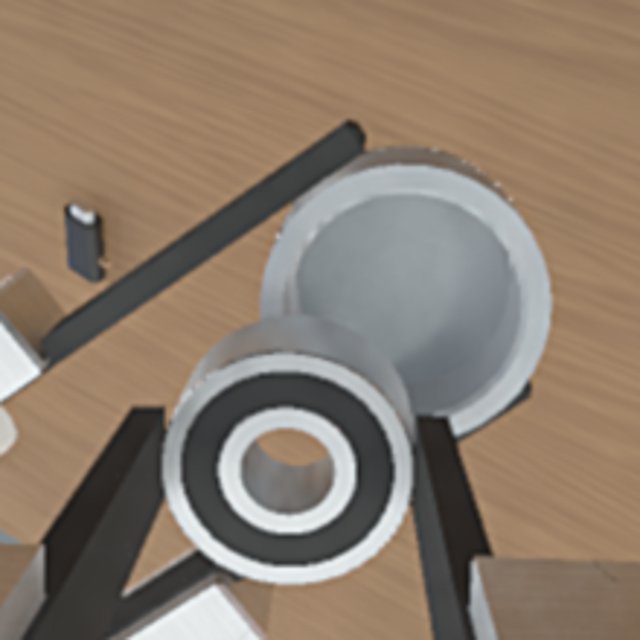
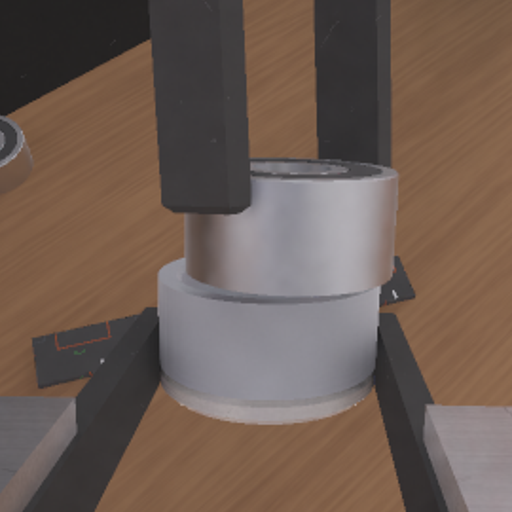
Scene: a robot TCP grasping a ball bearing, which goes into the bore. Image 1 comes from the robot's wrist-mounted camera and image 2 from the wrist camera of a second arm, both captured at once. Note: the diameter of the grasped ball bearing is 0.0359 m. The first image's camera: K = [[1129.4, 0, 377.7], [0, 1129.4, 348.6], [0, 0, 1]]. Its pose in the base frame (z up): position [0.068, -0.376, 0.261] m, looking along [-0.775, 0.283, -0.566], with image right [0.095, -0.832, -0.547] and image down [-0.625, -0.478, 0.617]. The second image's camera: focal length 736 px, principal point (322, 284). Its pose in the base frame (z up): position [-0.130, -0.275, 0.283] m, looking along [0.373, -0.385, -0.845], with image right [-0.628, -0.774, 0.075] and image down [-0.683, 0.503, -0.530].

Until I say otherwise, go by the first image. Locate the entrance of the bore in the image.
(405, 310)
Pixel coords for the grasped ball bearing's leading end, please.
(296, 425)
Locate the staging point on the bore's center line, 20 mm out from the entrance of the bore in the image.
(408, 350)
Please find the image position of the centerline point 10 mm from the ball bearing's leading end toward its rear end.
(291, 451)
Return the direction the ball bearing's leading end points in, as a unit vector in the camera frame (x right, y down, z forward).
[0.00, -0.31, 0.95]
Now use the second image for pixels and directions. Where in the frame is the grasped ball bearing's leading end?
(289, 268)
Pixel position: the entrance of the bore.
(270, 273)
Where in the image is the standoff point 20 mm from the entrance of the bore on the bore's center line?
(272, 176)
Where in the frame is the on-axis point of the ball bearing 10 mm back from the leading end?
(291, 211)
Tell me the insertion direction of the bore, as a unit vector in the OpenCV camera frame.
[-0.04, 0.97, 0.26]
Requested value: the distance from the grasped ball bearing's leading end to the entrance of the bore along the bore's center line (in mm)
6.9
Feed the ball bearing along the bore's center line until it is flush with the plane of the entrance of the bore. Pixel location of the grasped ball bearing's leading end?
(288, 306)
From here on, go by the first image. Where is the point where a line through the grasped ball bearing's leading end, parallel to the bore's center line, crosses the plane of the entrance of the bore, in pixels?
(299, 409)
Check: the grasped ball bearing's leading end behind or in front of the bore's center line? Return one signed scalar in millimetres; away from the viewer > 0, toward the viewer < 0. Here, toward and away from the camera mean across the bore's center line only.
18.0
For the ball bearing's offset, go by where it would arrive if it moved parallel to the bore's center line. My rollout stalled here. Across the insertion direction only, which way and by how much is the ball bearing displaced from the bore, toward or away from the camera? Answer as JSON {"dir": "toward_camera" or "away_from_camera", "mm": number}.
{"dir": "away_from_camera", "mm": 18.0}
